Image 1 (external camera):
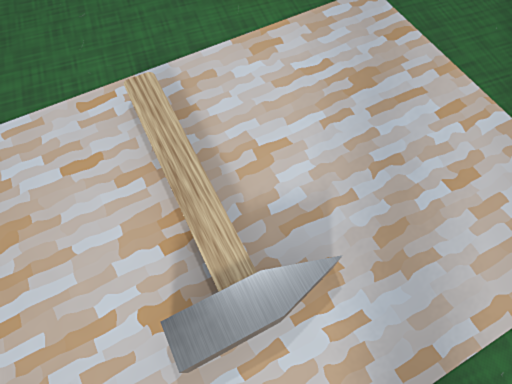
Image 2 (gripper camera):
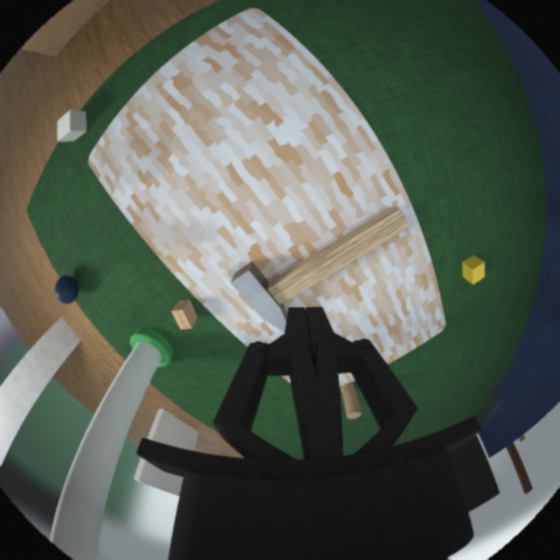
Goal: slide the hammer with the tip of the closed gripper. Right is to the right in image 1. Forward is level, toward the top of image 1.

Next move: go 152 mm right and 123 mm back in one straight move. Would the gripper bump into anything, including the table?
No
